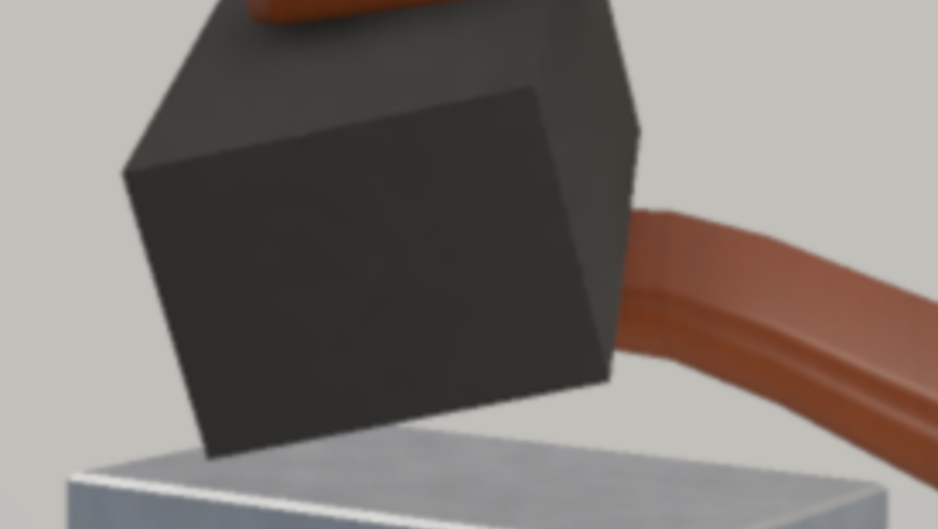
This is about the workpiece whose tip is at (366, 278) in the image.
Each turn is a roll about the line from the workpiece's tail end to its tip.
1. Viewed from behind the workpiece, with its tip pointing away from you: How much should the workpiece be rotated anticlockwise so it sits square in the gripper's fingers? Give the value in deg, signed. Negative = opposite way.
+4
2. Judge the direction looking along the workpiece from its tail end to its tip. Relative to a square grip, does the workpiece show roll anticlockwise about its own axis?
No
